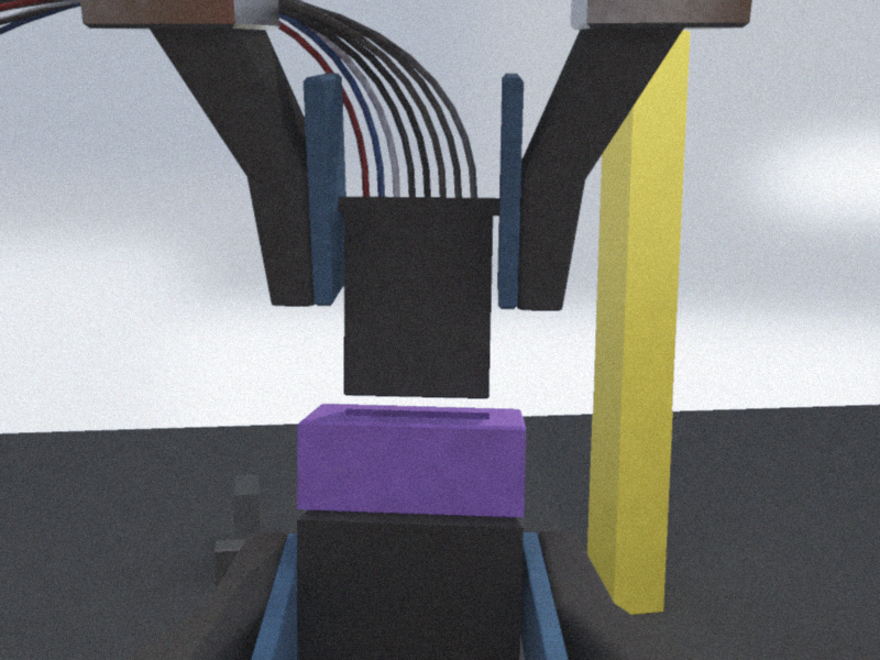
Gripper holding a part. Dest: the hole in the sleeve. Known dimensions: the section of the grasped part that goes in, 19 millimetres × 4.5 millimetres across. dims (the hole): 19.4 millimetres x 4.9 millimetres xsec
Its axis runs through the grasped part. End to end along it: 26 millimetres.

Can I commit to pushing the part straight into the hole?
Yes. It's lined up and straight, so guide it straight in.

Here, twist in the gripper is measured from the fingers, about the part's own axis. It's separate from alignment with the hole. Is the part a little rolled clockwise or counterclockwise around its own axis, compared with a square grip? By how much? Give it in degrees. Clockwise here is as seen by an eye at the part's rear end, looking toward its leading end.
0°
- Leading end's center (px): (417, 395)
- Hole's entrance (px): (415, 413)
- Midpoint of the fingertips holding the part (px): (419, 293)
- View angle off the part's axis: 81°
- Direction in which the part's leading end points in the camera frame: [-0.01, 1.00, 0.08]
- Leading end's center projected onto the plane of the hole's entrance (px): (417, 413)
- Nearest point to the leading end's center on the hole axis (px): (416, 395)
